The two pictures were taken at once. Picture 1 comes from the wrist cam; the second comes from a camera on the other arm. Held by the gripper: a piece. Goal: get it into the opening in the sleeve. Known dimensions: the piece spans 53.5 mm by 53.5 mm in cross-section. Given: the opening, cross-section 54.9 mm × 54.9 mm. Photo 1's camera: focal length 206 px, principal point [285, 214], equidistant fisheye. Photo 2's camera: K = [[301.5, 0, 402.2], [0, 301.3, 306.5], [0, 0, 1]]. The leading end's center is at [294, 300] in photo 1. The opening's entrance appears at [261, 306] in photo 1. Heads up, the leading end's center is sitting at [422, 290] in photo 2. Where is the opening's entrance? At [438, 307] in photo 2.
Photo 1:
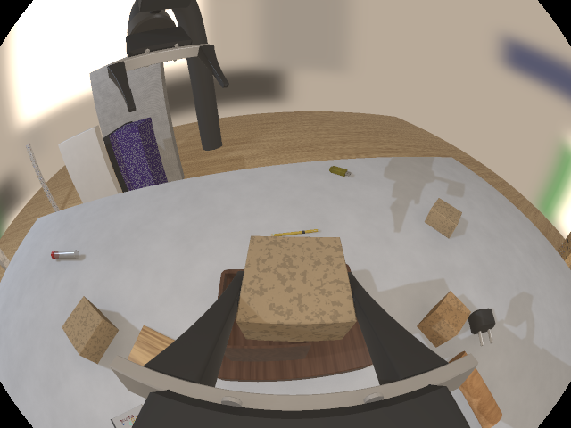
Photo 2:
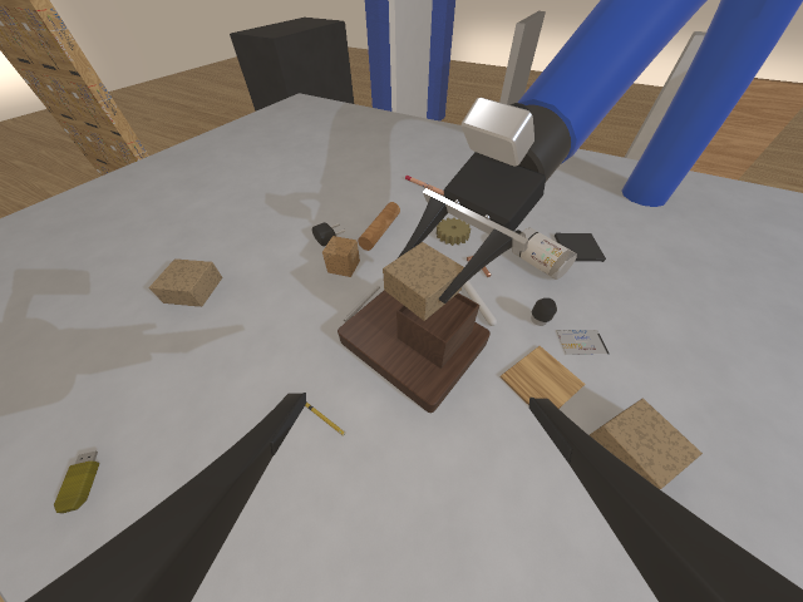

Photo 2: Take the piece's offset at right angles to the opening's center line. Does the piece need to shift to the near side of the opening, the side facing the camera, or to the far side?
near
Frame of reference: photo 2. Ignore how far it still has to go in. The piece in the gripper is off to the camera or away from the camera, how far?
Away from the camera, 12.5 mm.
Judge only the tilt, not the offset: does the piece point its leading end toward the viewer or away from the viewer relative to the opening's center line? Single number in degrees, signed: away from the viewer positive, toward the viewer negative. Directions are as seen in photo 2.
0.0
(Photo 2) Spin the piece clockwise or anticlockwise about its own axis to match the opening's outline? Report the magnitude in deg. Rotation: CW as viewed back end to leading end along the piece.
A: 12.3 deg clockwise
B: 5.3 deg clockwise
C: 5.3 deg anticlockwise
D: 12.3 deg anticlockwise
C
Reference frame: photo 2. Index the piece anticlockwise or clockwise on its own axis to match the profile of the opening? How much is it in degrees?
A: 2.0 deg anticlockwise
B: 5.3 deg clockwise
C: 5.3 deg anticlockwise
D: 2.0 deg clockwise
C
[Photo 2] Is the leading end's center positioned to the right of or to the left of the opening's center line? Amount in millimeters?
17.0 mm left
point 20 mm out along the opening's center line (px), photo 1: [258, 291]
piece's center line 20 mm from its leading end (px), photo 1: [295, 284]
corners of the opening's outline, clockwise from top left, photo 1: [224, 273], [298, 270], [308, 342], [217, 344]
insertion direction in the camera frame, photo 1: [0.00, 0.78, 0.63]
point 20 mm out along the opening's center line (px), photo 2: [440, 294]
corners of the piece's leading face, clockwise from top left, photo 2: [385, 290], [421, 264], [460, 290], [424, 320]
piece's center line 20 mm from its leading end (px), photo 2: [423, 276]
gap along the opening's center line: 8.9 mm
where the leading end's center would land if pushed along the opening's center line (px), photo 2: [422, 296]
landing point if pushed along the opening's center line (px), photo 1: [293, 306]
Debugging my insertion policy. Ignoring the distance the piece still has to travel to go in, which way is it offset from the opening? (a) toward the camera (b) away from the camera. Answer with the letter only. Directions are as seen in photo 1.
a
